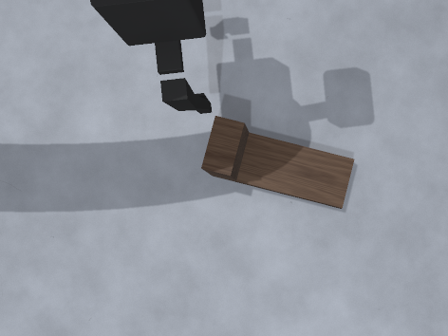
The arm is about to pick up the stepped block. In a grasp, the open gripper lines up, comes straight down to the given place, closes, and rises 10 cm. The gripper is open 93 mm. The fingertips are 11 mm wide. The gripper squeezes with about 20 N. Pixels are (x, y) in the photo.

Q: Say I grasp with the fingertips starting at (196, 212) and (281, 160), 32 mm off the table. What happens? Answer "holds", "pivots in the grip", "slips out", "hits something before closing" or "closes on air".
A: closes on air
